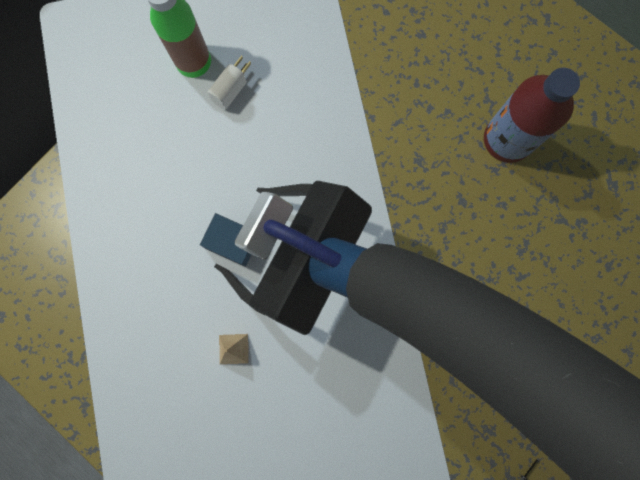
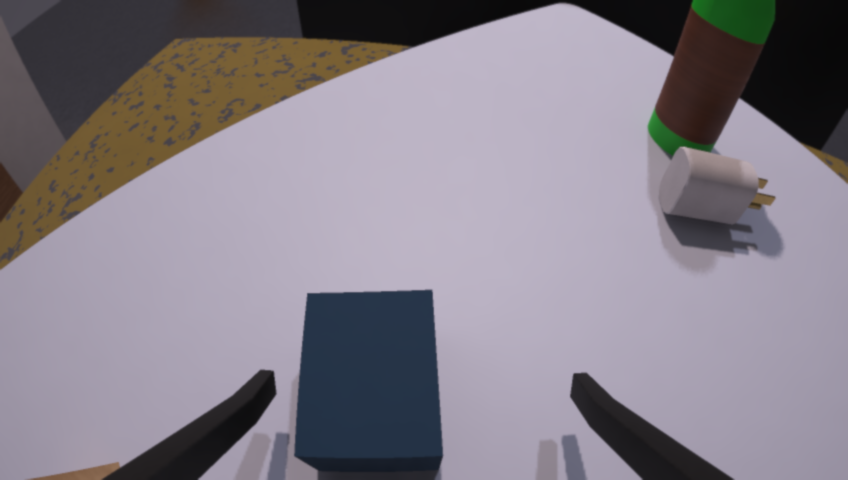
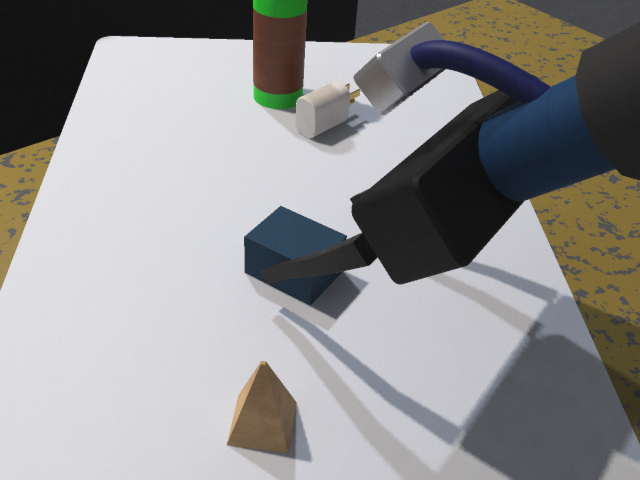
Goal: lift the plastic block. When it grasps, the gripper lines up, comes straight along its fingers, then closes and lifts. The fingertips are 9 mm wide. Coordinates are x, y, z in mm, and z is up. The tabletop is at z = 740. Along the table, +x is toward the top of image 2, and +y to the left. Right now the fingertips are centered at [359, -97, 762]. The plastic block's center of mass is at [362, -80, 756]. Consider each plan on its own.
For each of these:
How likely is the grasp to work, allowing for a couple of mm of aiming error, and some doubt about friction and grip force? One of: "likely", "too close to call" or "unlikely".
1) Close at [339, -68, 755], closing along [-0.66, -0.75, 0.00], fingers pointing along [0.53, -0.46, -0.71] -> unlikely
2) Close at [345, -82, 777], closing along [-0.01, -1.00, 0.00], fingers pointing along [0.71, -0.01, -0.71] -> unlikely
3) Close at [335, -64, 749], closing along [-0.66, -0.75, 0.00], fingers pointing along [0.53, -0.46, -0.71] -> unlikely
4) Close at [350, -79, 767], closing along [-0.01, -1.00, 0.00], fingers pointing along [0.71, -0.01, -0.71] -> likely
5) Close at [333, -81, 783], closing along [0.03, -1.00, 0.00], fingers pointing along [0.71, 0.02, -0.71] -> unlikely
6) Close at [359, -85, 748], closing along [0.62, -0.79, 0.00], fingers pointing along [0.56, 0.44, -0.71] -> likely
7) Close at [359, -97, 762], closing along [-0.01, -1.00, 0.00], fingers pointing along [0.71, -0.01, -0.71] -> likely
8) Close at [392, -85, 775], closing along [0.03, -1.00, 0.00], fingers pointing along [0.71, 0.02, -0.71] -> unlikely
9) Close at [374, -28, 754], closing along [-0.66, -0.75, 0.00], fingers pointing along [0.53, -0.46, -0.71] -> unlikely
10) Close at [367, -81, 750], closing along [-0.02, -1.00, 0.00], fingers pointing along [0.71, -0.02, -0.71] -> likely
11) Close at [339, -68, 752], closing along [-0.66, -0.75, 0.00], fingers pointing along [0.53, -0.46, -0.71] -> unlikely
